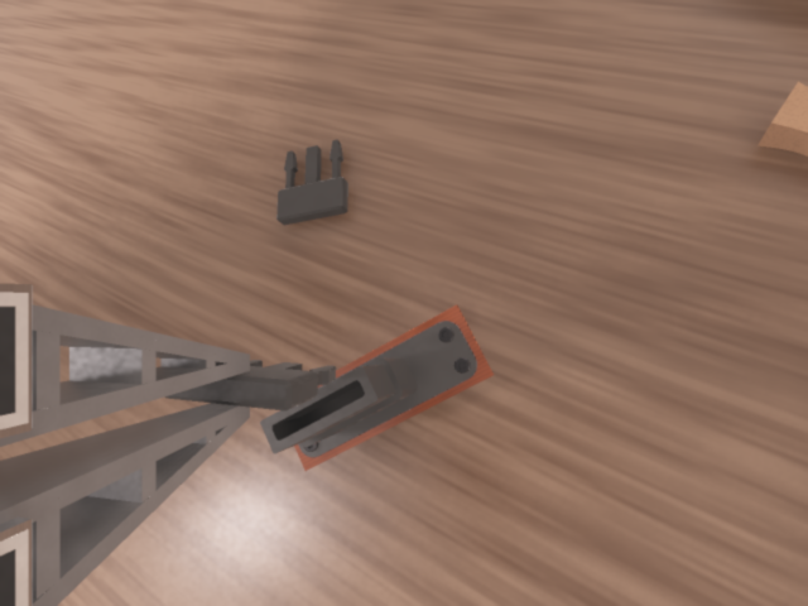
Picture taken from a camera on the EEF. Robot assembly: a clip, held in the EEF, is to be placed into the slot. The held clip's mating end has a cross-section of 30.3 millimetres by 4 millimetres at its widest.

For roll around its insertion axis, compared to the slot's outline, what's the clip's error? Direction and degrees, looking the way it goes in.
Clockwise 31.3°
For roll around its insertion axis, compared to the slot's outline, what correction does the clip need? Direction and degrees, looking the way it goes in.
Counterclockwise 31.3°
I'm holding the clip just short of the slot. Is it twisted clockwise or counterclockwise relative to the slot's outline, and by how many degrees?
Clockwise, 31.3 degrees.
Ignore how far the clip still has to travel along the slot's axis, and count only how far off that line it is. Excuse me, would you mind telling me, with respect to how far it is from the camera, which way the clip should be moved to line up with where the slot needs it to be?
Nearer the camera
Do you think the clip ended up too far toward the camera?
No
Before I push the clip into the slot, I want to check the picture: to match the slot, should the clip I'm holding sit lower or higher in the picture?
lower
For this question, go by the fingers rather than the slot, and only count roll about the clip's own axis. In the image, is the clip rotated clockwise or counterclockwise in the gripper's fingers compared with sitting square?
clockwise
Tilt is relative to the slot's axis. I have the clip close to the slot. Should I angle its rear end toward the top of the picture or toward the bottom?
Top
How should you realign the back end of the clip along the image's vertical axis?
Tilt it up
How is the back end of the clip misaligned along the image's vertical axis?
Tilted down
